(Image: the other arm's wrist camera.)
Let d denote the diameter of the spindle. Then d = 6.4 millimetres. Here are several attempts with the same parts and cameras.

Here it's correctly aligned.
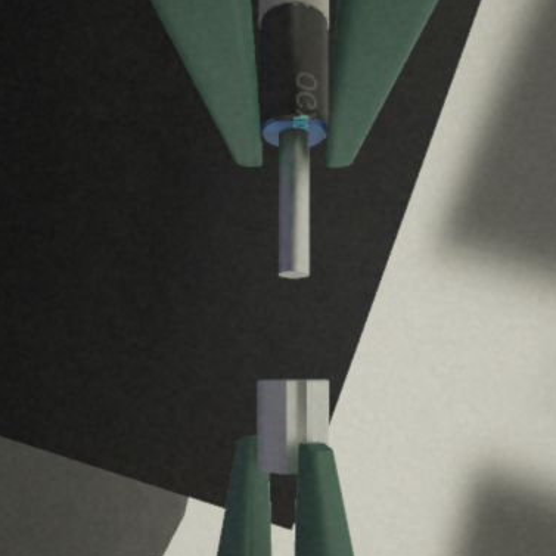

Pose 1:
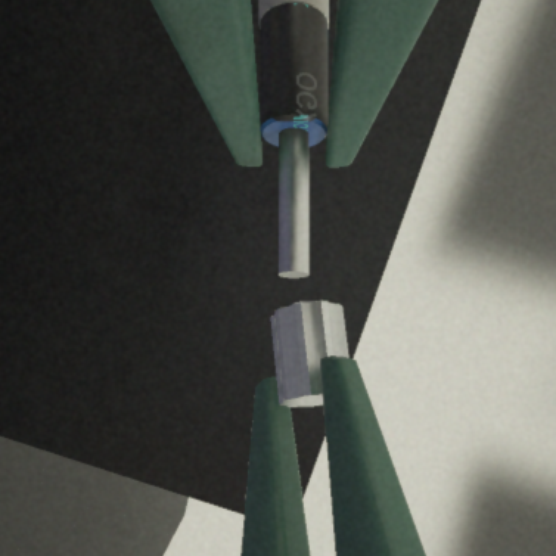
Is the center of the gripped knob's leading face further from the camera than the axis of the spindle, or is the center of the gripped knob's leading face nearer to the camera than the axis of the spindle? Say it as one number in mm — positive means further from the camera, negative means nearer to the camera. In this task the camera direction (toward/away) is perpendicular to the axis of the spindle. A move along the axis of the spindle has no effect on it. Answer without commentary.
-1.0
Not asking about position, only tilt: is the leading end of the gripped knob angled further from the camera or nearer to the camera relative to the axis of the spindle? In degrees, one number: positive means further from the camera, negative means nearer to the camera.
+10
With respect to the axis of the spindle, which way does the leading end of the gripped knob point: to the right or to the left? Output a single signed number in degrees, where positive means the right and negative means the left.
-6
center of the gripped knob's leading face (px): x=307, y=312
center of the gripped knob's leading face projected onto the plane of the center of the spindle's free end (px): x=307, y=273
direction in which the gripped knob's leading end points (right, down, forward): [-0.10, -0.98, 0.17]

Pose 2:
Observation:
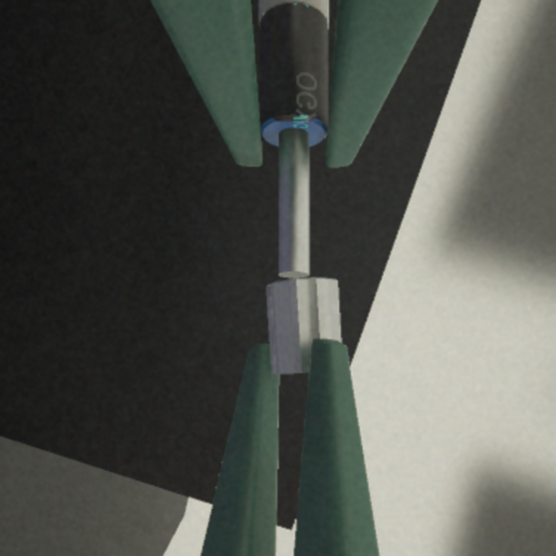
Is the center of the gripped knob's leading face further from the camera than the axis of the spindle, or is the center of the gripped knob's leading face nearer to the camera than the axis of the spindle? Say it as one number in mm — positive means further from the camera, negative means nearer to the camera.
-0.4
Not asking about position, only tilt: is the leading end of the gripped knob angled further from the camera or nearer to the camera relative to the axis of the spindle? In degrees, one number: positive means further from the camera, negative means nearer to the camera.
-2
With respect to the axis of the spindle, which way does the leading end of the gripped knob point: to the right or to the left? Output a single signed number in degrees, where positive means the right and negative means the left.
-4
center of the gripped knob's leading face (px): x=302, y=283
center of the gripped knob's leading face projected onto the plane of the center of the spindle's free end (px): x=302, y=274
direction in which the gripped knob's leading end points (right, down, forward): [-0.06, -1.00, -0.04]

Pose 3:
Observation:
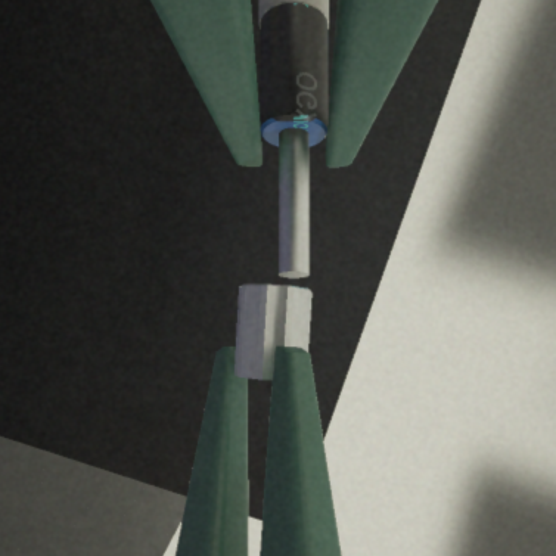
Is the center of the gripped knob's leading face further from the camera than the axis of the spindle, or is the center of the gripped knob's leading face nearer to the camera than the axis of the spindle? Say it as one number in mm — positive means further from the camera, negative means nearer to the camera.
-1.5
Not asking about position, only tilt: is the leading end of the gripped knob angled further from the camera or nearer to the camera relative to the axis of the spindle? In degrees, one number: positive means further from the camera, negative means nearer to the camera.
-5
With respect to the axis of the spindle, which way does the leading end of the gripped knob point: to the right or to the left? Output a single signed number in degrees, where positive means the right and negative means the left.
+3
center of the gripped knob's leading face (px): x=275, y=288
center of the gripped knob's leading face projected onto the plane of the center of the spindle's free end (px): x=275, y=273
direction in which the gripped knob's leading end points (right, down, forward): [0.06, -0.99, -0.08]

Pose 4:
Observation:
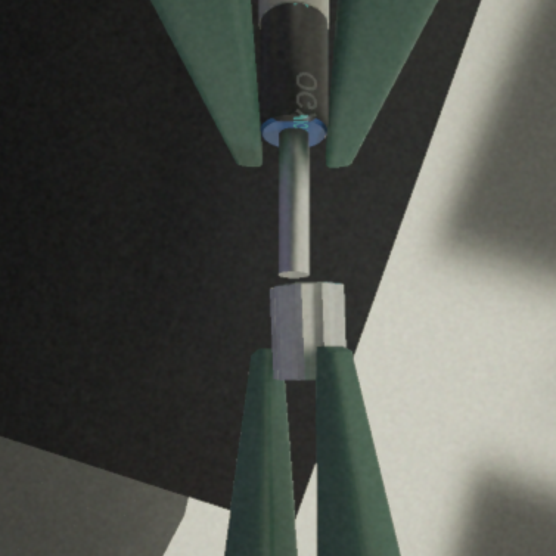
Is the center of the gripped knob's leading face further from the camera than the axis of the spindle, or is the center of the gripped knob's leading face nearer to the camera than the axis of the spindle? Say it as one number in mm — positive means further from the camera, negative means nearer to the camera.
-3.4
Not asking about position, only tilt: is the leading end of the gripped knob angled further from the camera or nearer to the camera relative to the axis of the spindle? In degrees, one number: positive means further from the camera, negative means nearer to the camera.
-4
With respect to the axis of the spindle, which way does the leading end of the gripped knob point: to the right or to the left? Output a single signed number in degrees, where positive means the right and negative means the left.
-2
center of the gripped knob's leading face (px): x=307, y=286
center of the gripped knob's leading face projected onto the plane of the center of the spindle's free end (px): x=307, y=271
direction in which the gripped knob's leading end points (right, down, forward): [-0.04, -1.00, -0.07]

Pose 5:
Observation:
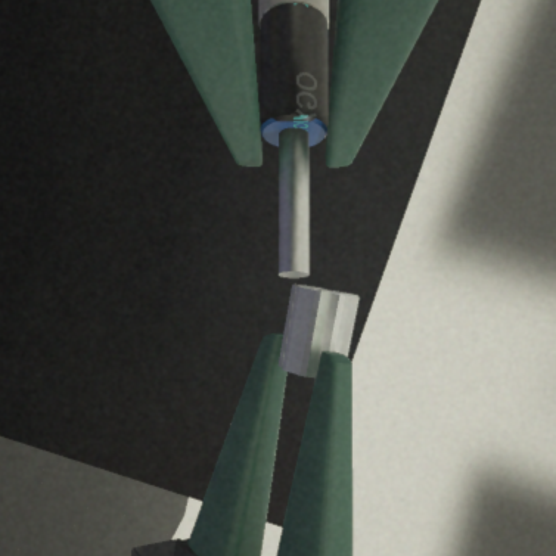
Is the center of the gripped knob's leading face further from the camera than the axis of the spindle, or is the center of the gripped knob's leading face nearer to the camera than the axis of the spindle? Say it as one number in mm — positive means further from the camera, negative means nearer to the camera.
+5.9
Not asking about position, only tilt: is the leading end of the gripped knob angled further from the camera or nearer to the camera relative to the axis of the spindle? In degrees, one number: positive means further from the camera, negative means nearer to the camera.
-12
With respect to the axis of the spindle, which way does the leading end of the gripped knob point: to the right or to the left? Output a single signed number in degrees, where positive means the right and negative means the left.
+10
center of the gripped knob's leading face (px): x=326, y=290
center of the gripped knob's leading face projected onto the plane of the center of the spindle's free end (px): x=326, y=280
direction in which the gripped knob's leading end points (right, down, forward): [0.18, -0.96, -0.21]

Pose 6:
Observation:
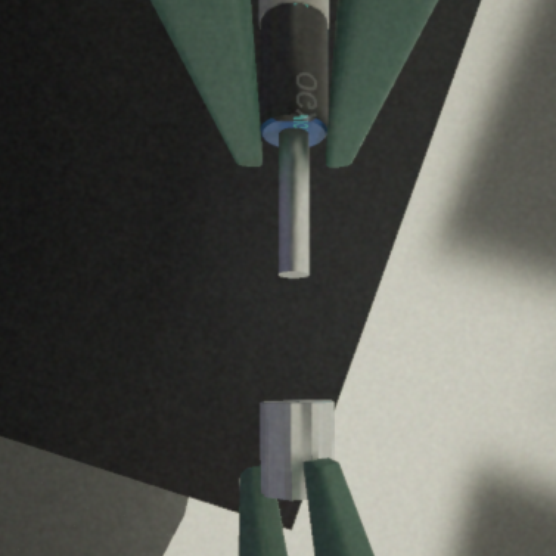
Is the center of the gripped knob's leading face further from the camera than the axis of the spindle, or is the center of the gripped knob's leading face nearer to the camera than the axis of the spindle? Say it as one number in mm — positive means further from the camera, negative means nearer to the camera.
-3.6
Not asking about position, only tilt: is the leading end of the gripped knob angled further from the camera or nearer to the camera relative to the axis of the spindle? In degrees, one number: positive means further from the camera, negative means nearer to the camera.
0
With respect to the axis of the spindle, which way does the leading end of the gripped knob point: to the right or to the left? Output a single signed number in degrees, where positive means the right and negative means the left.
0
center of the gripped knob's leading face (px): x=297, y=401
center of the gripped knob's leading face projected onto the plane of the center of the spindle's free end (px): x=298, y=271
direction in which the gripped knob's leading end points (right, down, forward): [-0.01, -1.00, 0.01]
